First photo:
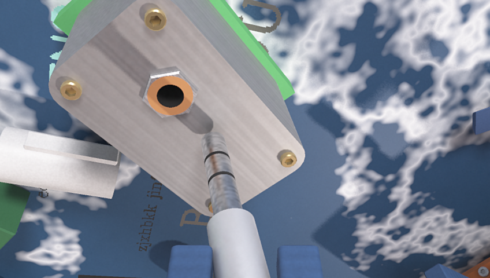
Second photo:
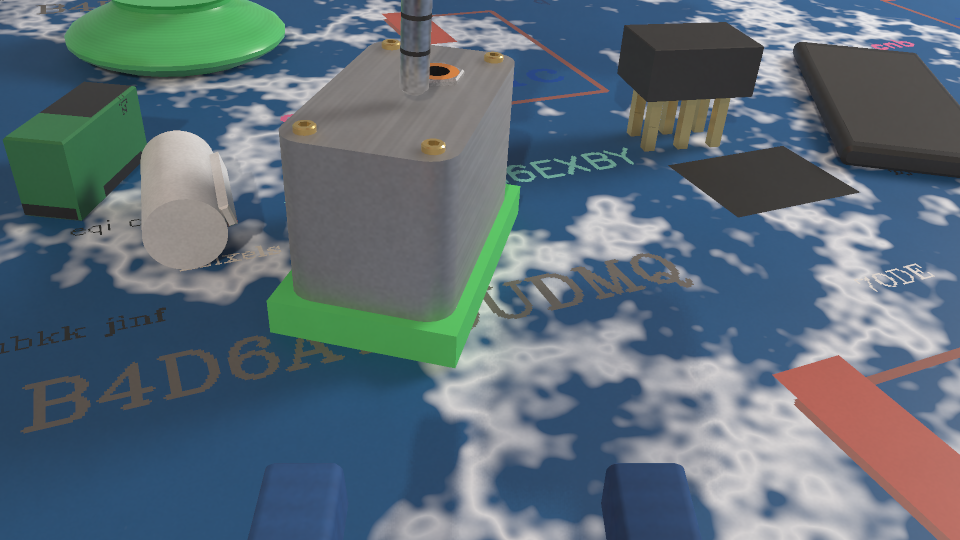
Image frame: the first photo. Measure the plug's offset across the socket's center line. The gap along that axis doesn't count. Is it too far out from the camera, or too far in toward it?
Too far out from the camera, 13.3 mm.
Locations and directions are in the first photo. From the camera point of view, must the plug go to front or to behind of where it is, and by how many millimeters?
To front, 13.3 mm
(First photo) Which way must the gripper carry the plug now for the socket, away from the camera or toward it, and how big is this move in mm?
Toward the camera, 13.3 mm.
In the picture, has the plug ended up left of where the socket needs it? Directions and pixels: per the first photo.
No
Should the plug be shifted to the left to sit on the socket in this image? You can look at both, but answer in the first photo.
Yes
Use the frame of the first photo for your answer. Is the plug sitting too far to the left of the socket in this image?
No
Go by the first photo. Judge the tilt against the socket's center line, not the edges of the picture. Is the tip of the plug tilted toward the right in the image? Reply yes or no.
no
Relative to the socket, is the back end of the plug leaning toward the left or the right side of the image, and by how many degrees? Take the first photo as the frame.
Toward the right side, 2.6 degrees
